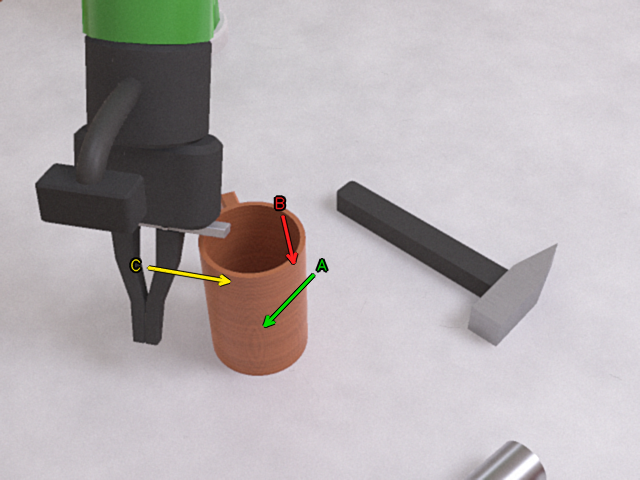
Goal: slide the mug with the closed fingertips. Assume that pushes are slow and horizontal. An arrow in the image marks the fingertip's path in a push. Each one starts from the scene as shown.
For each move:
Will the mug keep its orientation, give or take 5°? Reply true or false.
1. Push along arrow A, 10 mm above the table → false
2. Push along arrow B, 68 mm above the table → false
